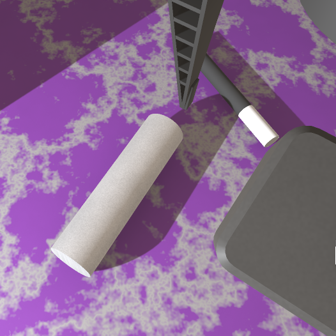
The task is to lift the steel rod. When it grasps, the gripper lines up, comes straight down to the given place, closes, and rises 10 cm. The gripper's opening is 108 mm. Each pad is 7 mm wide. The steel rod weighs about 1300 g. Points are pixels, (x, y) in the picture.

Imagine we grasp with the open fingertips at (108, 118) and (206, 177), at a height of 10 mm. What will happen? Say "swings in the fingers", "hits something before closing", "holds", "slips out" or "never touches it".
swings in the fingers
